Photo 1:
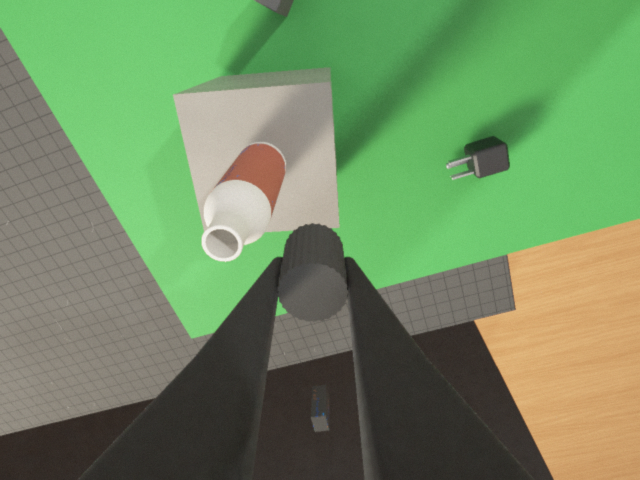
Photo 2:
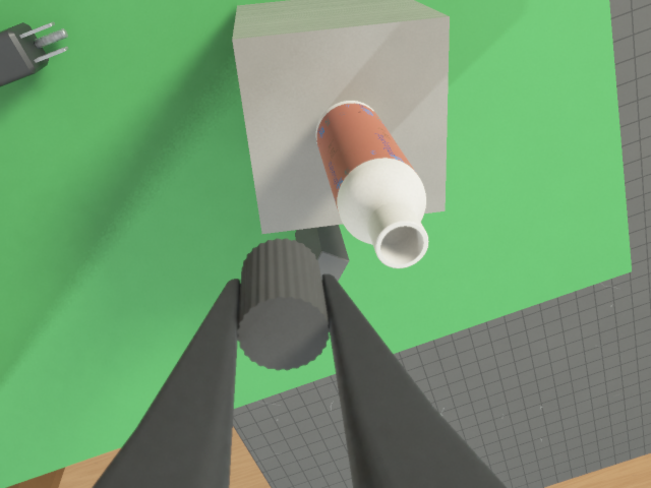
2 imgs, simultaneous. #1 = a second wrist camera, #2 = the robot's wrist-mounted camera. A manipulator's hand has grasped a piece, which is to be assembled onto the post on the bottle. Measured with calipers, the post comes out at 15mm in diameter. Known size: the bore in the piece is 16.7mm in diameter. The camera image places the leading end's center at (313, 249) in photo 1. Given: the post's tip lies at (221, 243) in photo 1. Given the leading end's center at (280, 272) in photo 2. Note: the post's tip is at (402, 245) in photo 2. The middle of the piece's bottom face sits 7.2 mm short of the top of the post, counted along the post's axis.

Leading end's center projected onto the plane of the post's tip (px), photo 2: (279, 258)
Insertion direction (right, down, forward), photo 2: [-0.11, -0.48, 0.87]

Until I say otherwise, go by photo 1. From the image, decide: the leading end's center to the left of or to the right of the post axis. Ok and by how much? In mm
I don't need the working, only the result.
31.8 mm right

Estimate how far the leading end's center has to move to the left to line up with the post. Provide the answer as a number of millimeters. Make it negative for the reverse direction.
31.8

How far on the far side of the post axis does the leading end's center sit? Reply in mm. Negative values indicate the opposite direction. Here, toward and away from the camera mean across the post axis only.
-12.1

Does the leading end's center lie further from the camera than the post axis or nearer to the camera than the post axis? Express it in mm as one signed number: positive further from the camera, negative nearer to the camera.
-12.1
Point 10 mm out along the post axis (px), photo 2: (411, 264)
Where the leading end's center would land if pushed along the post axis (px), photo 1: (314, 240)
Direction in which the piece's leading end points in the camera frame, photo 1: [0.00, -0.45, 0.89]
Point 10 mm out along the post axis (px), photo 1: (215, 257)
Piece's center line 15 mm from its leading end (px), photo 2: (282, 305)

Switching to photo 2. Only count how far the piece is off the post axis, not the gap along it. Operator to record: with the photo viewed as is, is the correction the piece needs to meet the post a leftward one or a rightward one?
Rightward

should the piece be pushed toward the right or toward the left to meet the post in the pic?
toward the right
